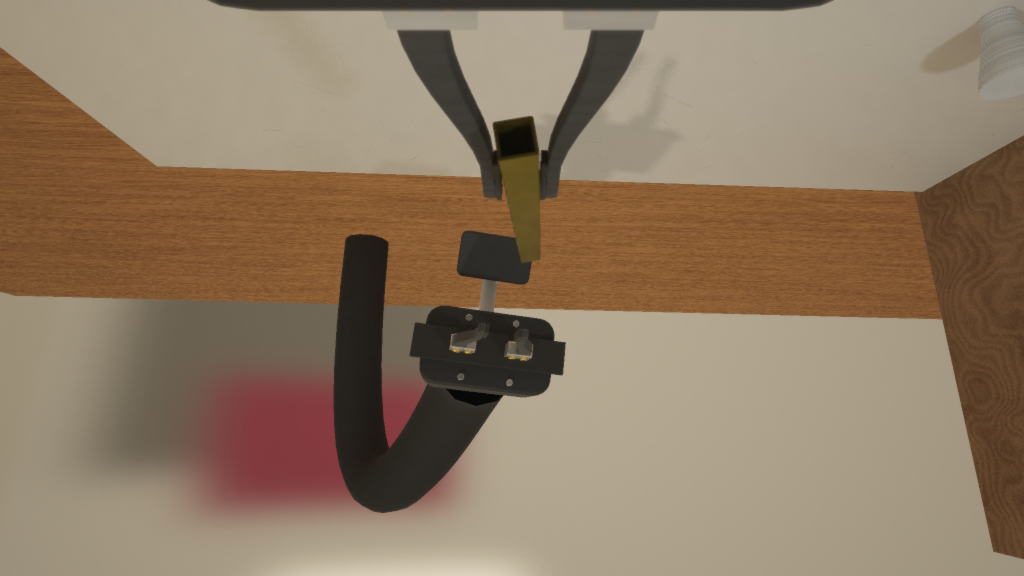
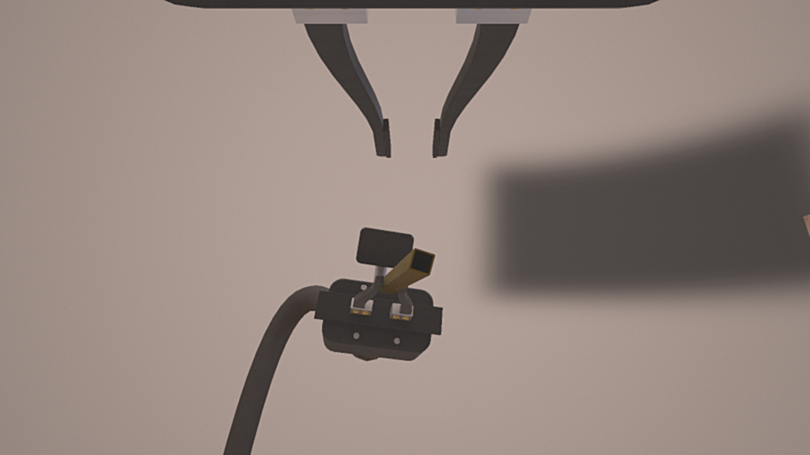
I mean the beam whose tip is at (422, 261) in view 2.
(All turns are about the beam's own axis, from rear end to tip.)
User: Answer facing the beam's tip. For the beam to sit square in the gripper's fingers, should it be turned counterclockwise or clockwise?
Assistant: Counterclockwise
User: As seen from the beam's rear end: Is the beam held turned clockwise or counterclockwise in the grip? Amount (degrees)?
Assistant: Counterclockwise, 9 degrees
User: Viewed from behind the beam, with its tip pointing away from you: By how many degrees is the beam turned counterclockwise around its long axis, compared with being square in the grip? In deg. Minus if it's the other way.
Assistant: +9
